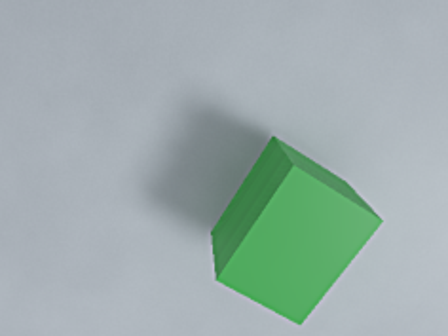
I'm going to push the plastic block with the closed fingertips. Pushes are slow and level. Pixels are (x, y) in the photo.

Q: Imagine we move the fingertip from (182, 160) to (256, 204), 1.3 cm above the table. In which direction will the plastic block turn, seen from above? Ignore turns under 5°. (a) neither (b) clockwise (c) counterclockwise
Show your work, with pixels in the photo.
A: In the photo, it goes mostly right.
The center of mass is at (286, 227). Projected to the push's height, it's at (282, 219).
The push's line passes through the center of mass.
Pushing right, through the center of mass, slides it with almost no turn.
Answer: a
